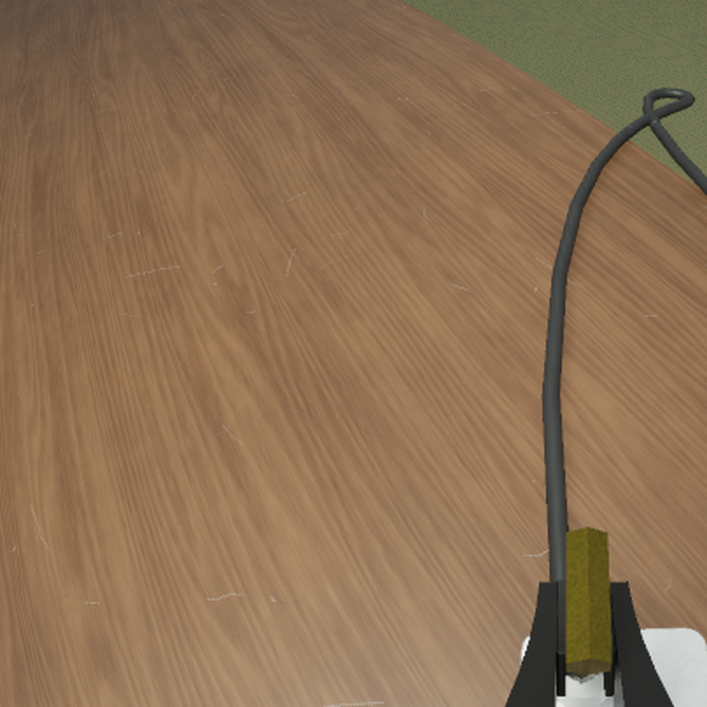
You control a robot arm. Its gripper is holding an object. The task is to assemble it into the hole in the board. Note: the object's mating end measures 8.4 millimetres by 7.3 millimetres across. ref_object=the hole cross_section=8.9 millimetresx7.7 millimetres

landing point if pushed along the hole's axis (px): (581, 665)
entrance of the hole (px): (581, 665)
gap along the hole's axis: 1.8 mm
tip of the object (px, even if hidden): (581, 663)
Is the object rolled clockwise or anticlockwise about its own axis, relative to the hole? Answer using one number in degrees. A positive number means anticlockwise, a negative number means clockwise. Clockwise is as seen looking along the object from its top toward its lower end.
0.0
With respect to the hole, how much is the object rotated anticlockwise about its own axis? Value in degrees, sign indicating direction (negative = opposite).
0.0
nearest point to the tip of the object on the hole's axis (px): (581, 663)
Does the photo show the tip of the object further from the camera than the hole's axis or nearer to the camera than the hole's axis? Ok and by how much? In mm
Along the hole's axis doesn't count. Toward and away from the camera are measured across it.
0.0 mm
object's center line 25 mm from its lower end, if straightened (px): (583, 626)
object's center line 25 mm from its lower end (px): (583, 626)
